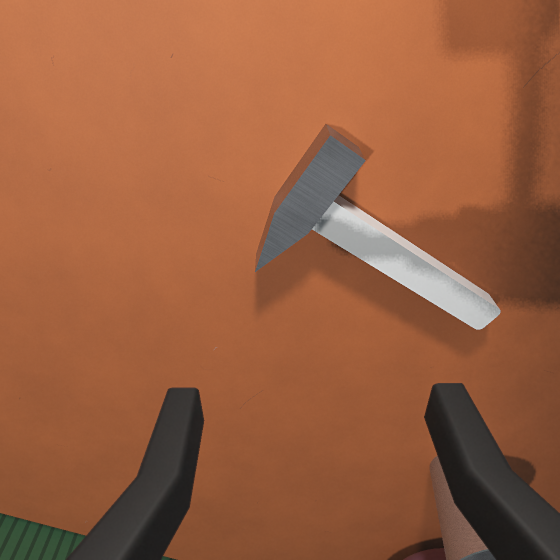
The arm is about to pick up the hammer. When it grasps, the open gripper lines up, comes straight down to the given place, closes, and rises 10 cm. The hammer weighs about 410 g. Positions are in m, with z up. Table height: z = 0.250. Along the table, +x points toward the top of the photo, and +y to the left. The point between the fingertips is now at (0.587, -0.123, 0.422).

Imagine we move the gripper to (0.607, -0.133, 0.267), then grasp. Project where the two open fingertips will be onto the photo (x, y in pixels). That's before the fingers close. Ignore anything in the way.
(253, 169) and (373, 167)

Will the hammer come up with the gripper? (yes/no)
yes
